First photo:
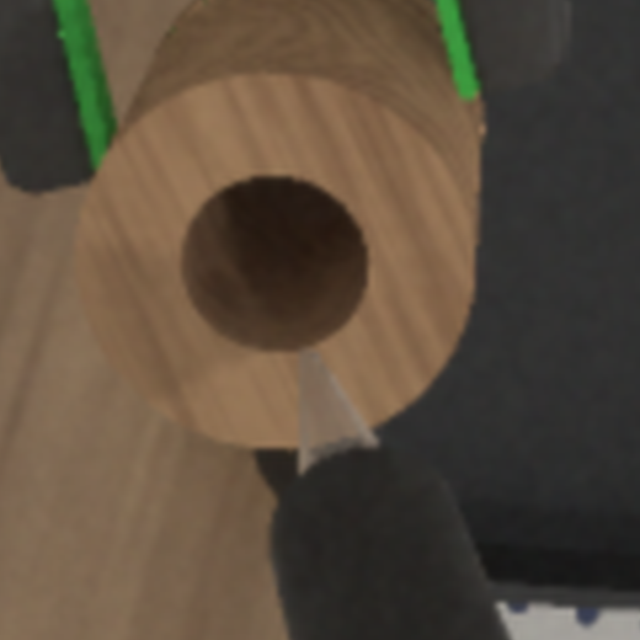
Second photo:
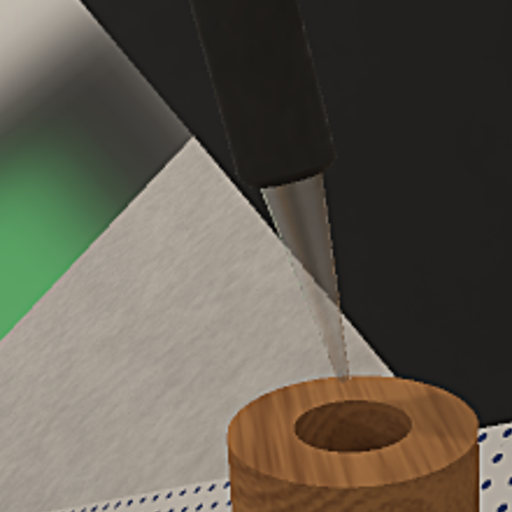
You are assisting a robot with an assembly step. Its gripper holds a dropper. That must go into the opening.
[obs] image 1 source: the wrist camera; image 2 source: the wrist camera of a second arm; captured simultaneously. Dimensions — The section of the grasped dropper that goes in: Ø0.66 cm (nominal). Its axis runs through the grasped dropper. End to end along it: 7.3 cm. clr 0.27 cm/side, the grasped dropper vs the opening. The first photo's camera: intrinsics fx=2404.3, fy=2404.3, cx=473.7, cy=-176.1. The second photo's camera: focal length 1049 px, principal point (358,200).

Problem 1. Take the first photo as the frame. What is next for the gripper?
Swing the dropper's back end 12° left and 4° away from the camera, pivoting on its tip. Shift the dropper 3 mm left and 5 mm towards the camera. Then guide it straight in.
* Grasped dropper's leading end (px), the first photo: (308,357)
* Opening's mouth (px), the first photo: (274,264)
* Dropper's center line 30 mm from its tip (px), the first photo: (382,593)
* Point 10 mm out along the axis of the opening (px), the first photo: (258,329)
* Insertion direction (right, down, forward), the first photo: [0.02, -0.21, 0.98]
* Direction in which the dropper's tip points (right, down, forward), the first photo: [-0.19, -0.19, 0.96]
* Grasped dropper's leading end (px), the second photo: (343,379)
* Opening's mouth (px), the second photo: (352,425)
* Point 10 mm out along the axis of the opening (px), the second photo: (349,332)
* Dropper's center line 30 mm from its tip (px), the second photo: (271,107)
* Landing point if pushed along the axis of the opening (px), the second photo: (344,402)
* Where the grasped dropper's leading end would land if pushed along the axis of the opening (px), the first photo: (311,340)
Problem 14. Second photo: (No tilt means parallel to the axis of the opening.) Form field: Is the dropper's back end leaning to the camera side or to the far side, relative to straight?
The back end leans 2° to the far side.
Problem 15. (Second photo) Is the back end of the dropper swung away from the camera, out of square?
Yes
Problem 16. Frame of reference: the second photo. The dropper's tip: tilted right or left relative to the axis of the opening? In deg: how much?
Right, 12°
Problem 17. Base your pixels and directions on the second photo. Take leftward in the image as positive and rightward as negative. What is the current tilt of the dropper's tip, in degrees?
-12°
